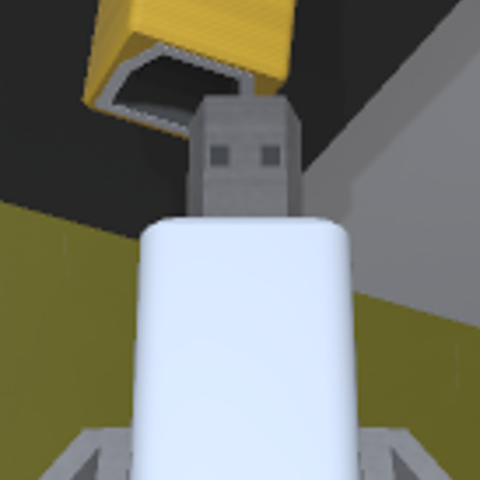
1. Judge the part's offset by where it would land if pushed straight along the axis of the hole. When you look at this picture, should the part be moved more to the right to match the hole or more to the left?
left

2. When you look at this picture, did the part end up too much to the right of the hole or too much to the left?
right

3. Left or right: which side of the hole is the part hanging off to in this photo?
right

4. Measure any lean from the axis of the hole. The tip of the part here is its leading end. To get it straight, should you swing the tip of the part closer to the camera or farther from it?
closer

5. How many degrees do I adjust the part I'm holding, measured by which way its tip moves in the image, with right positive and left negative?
5°

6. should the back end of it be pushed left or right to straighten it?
left

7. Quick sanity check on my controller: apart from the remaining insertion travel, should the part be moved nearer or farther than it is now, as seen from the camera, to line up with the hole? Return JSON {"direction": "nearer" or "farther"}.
{"direction": "nearer"}

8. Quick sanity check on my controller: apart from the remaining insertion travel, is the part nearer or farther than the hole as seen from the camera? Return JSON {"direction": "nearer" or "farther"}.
{"direction": "farther"}

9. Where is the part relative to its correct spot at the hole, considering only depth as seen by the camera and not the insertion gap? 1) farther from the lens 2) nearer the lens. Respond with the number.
1

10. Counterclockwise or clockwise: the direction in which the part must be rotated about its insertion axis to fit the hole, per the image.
clockwise

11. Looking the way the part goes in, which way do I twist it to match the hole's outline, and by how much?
Clockwise, 23°

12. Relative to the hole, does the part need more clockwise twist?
Yes.
